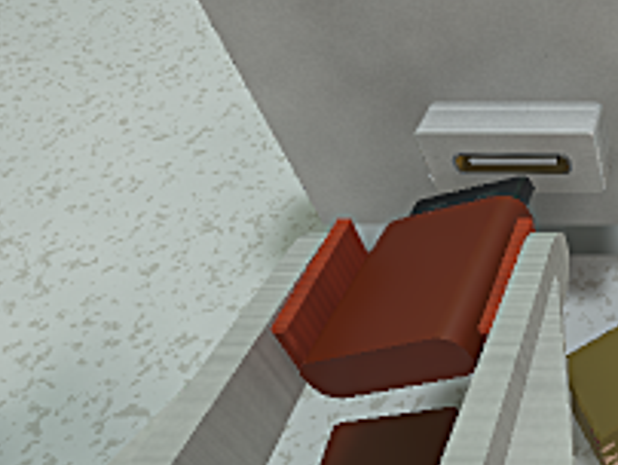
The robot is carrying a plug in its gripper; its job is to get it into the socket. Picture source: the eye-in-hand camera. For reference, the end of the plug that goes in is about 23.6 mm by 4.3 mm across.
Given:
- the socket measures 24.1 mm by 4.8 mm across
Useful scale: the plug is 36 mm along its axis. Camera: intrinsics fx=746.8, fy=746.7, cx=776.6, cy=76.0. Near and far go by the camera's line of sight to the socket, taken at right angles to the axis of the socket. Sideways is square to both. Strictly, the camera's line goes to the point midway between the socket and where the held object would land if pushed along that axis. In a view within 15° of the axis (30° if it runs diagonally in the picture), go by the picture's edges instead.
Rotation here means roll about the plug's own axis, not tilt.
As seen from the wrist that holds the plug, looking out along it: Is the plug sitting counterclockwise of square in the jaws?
Yes
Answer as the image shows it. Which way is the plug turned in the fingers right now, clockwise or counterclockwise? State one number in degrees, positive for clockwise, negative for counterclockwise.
-18
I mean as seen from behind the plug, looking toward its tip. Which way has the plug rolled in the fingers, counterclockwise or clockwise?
Counterclockwise
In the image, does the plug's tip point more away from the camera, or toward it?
Away
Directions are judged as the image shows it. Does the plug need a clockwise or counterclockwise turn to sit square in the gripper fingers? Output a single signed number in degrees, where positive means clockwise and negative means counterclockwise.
18
